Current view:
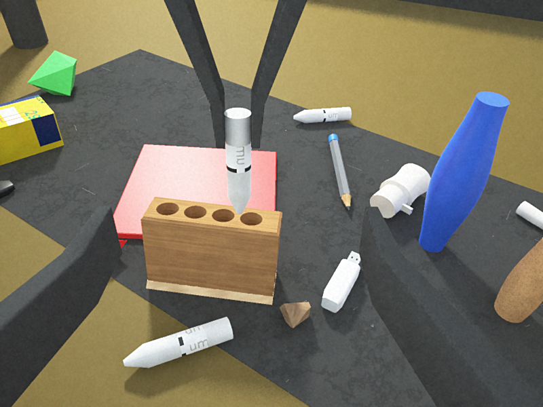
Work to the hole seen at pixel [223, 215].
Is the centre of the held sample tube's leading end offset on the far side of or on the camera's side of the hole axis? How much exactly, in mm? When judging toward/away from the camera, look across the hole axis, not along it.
Camera's side, 13.4 mm
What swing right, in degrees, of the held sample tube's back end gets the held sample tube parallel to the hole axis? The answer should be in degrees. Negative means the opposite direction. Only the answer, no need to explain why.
2.6
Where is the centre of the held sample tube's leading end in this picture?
[239, 212]
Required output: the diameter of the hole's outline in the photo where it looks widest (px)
23 px
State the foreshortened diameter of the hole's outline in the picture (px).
13 px
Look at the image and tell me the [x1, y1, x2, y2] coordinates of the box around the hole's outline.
[211, 208, 234, 222]
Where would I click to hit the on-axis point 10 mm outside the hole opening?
[223, 201]
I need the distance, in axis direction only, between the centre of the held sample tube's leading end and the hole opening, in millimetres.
11.8 mm
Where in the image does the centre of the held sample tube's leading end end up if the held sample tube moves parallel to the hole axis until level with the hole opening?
[239, 229]
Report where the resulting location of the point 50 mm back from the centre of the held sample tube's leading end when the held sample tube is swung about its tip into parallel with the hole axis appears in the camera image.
[242, 132]
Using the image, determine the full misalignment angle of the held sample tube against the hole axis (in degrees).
2.7 deg
